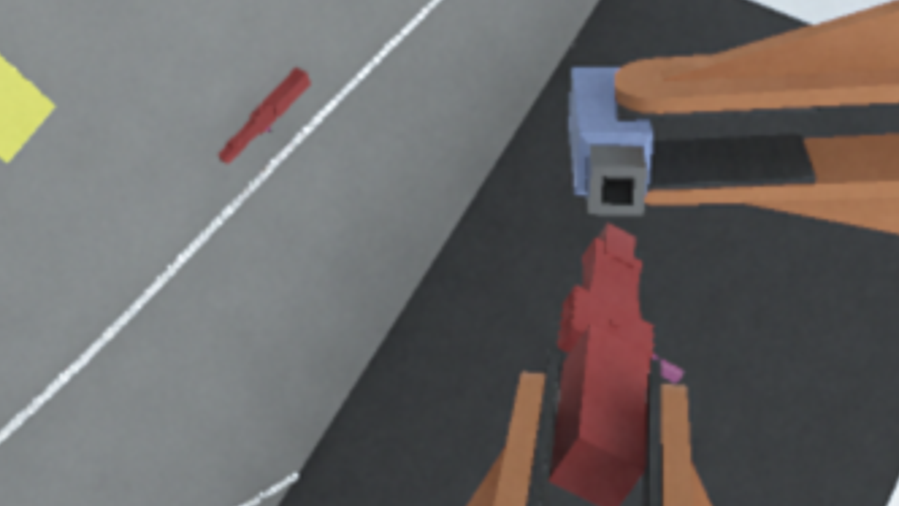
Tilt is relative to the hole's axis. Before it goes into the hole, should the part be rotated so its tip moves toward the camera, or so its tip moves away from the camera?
It should be rotated so its tip moves toward the camera.
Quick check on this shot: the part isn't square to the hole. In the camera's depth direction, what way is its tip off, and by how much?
Away from the camera, 5.7°
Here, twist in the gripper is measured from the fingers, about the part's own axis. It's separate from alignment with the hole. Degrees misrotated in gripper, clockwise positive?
+26.5°
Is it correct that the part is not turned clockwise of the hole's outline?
No
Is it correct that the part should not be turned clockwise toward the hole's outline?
Yes
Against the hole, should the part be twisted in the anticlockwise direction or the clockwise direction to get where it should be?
anticlockwise
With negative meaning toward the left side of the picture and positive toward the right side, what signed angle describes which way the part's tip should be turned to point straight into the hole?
-5.9°
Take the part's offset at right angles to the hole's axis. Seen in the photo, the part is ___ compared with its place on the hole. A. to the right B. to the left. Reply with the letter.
B
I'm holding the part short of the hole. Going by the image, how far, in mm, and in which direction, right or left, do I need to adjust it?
1.7 mm, right
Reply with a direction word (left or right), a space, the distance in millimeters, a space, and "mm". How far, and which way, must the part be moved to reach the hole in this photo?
right 1.7 mm
